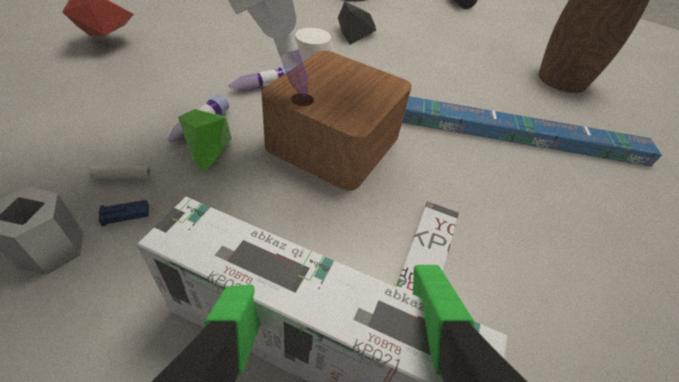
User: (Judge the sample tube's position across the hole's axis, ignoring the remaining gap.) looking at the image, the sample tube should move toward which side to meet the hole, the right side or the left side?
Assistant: the left side
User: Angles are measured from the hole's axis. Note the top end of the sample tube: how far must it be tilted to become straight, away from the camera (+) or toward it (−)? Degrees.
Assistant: -27°
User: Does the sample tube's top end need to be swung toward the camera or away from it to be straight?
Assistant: The top end needs to be swung toward the camera.
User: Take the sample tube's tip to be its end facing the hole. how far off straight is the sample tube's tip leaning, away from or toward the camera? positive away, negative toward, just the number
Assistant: -27°
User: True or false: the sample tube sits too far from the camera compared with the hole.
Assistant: False
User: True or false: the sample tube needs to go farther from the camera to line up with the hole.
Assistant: True
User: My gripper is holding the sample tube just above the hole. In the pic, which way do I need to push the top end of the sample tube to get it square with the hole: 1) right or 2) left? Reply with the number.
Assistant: 1
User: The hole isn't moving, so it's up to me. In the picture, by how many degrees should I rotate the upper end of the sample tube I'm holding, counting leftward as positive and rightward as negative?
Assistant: -22°
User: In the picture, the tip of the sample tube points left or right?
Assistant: right
